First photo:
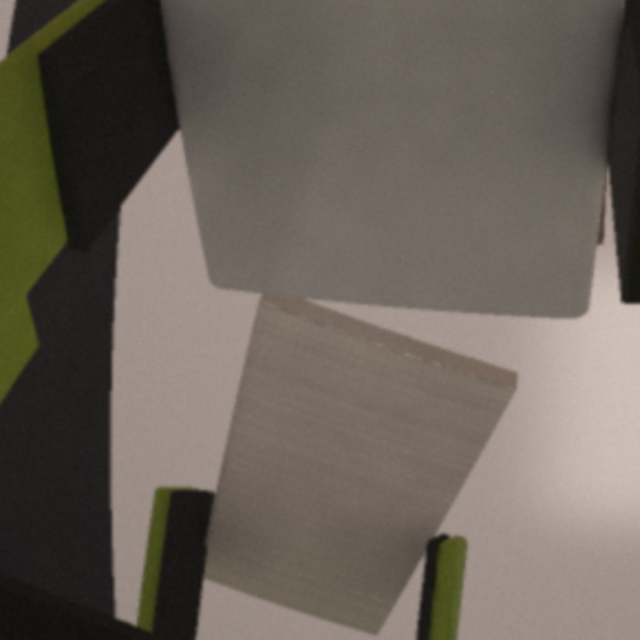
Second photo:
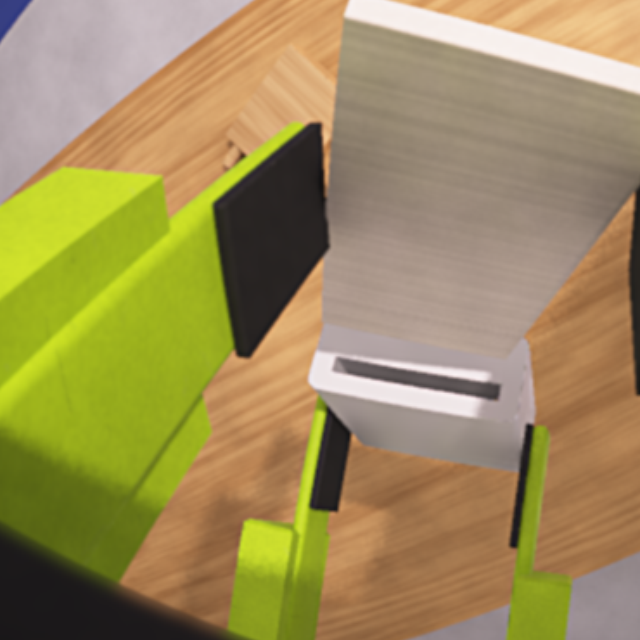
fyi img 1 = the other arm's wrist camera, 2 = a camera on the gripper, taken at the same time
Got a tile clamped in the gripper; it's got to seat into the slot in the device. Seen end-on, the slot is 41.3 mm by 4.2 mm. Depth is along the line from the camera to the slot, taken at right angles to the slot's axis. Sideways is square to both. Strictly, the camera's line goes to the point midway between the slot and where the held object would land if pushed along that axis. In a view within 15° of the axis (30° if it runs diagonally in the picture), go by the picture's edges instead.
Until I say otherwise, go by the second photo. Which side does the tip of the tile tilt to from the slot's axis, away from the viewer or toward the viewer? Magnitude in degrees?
11° away
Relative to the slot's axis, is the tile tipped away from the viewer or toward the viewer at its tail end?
toward
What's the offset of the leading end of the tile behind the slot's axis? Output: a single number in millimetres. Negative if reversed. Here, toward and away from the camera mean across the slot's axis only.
+1.9
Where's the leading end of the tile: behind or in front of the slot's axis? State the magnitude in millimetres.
1.9 mm behind
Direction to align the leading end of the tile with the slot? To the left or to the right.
left
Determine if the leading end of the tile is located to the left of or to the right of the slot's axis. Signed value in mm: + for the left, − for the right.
-4.4
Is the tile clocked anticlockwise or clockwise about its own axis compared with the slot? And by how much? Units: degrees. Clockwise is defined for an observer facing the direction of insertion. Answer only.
4° anticlockwise
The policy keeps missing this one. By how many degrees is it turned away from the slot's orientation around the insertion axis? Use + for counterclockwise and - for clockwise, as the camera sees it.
4°
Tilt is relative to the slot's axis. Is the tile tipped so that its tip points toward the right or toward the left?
Its tip points toward the left.
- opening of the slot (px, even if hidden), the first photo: [398, 272]
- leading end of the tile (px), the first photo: [390, 338]
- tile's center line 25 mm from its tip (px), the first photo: [354, 430]
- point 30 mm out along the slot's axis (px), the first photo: [406, 408]
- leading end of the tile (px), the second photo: [415, 334]
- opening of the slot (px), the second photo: [414, 378]
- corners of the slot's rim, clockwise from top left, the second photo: [335, 355], [501, 383], [498, 400], [330, 371]
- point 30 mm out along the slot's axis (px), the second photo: [389, 327]
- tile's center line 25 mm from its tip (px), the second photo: [431, 291]
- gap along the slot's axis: 18.2 mm
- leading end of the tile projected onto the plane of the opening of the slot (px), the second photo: [427, 364]
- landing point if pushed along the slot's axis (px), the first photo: [384, 250]
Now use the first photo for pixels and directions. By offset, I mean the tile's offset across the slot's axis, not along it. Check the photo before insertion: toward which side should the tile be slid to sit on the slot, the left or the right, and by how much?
The right, 1.7 mm
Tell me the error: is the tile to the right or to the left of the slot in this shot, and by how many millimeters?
To the left, 1.7 millimeters
